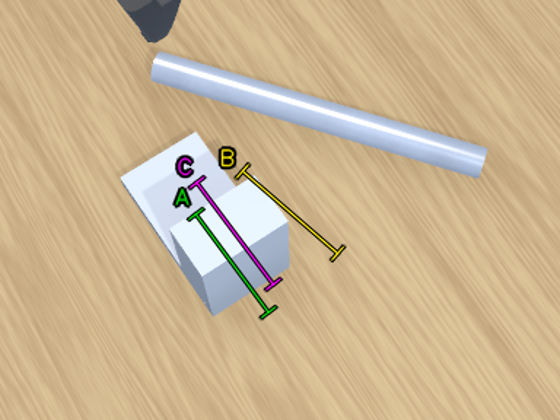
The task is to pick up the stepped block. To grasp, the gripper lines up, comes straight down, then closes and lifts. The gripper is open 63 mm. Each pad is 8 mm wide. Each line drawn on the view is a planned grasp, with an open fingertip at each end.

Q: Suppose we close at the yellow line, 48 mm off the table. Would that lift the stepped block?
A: No
